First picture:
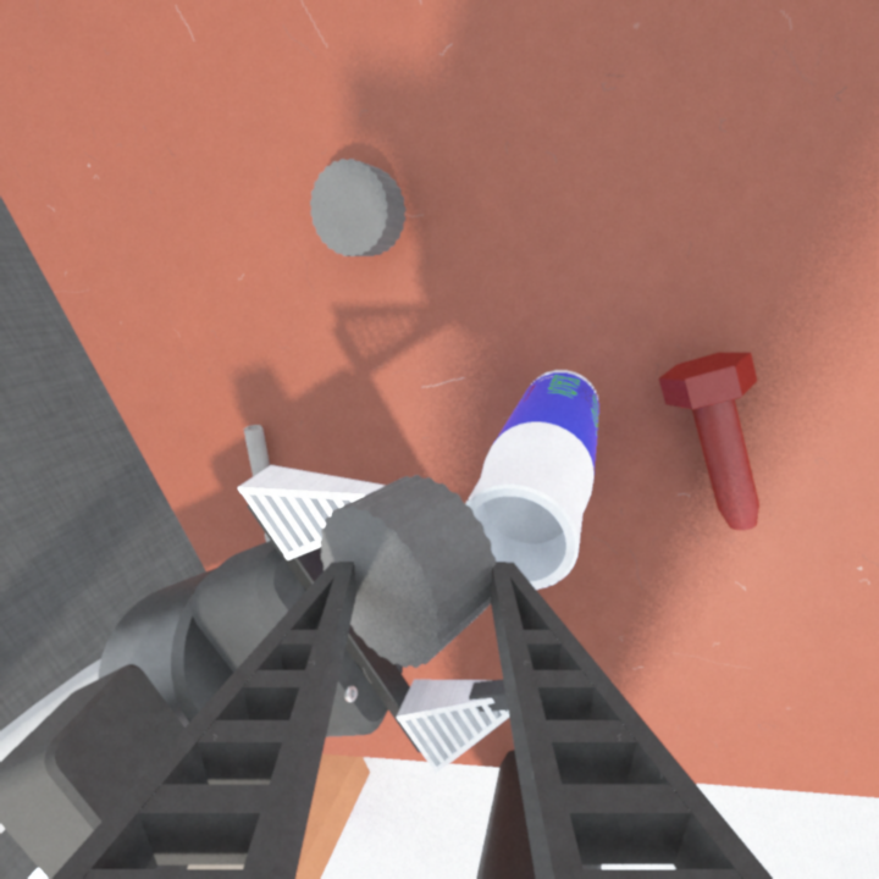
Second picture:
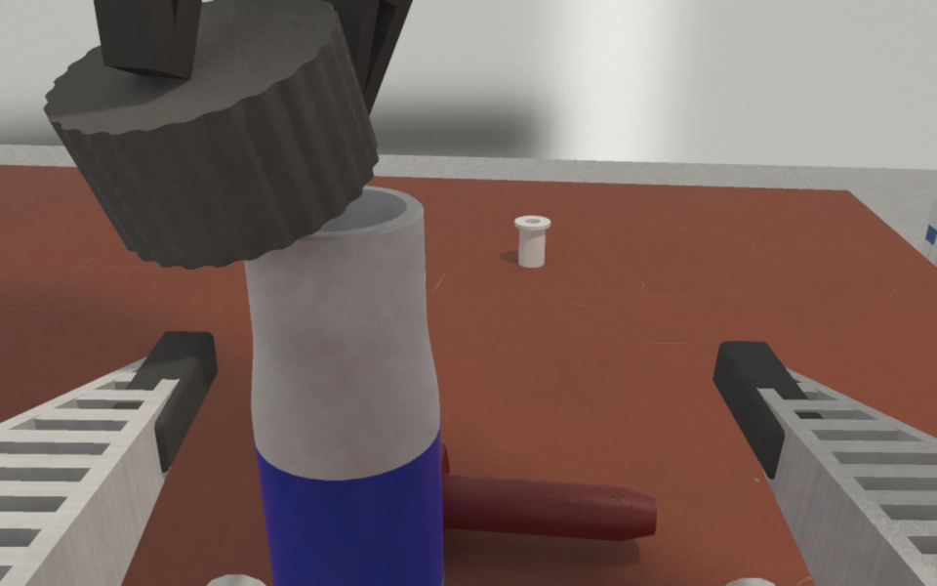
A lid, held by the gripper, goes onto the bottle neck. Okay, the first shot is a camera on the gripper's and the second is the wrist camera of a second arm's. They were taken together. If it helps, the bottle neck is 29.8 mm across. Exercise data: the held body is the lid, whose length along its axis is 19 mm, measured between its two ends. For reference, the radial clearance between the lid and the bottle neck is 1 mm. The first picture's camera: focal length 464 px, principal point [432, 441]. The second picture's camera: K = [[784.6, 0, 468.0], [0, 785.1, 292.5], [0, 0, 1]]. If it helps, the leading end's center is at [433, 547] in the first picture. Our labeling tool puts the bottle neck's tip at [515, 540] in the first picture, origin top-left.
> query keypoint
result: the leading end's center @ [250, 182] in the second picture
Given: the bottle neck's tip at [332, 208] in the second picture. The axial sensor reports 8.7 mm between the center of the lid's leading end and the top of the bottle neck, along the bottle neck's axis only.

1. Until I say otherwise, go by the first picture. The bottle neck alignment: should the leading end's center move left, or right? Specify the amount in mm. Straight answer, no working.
Right, 17.1 mm
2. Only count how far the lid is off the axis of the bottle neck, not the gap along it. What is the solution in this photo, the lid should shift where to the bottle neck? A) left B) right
B
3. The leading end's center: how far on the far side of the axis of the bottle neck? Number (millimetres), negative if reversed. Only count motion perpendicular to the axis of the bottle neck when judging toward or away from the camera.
+6.6
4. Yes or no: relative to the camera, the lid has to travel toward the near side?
Yes
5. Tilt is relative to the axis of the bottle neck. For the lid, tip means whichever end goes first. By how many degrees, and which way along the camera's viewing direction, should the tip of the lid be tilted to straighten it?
7° away from the camera
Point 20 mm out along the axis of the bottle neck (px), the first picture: [497, 592]
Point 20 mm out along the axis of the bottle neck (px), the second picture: [323, 83]
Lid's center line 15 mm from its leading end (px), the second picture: [207, 85]
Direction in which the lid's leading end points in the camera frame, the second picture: [0.18, 0.73, 0.66]
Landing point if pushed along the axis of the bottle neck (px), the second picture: [256, 241]
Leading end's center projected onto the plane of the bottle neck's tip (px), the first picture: [444, 529]
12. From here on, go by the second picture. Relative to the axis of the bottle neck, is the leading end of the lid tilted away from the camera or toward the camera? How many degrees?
Away, 16°
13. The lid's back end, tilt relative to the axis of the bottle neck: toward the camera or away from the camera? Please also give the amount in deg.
Toward, 16°
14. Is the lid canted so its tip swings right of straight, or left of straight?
Right
